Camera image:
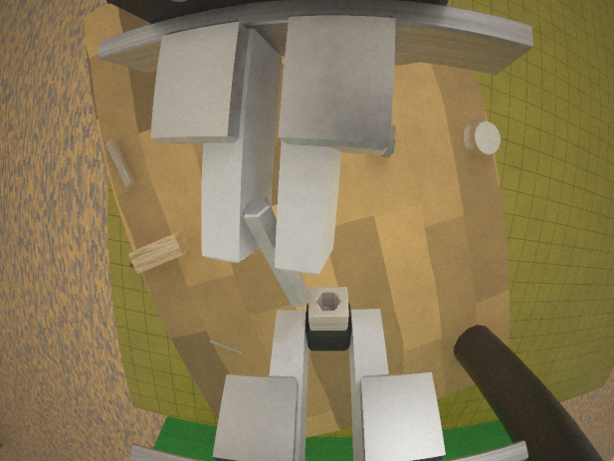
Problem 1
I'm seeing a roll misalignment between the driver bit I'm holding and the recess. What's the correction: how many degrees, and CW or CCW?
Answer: 11° CCW
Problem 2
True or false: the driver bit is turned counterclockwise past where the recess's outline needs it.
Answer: False
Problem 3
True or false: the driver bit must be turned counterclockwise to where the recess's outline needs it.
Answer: True
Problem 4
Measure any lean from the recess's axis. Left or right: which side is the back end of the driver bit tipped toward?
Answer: Left
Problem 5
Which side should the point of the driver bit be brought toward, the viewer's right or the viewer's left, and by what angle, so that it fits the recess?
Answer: The viewer's left, 11°
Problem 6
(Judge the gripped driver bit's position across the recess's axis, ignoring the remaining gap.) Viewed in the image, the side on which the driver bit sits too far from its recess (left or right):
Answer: Left
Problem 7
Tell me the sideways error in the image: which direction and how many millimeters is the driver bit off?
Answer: Left, 8.2 mm
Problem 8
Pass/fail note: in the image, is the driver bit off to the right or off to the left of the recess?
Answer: Off to the left
